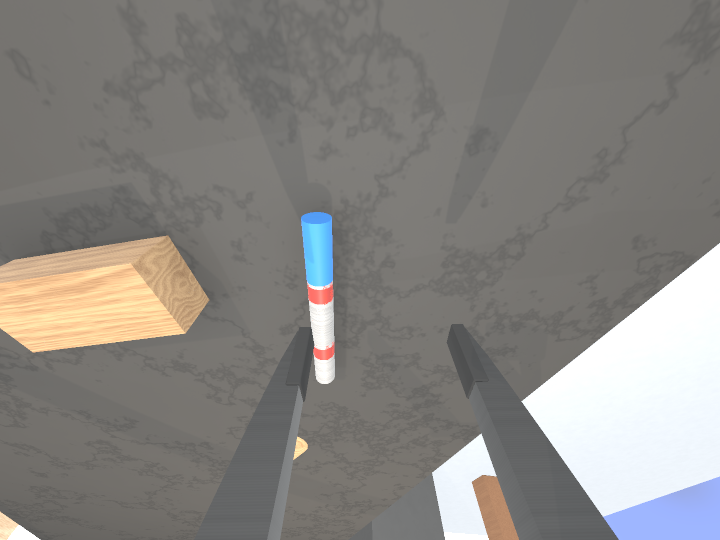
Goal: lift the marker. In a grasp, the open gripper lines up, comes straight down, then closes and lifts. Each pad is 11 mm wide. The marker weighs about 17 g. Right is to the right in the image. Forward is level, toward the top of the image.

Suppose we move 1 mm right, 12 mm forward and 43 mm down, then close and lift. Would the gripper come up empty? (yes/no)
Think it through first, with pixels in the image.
Open fingertips: (321, 269) and (432, 267)
Their height above the table: 4 mm
Way in: a finger hits the marker at (318, 285).
Answer: yes

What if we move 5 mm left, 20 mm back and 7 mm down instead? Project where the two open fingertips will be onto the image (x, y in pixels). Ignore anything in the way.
(309, 350) and (429, 347)
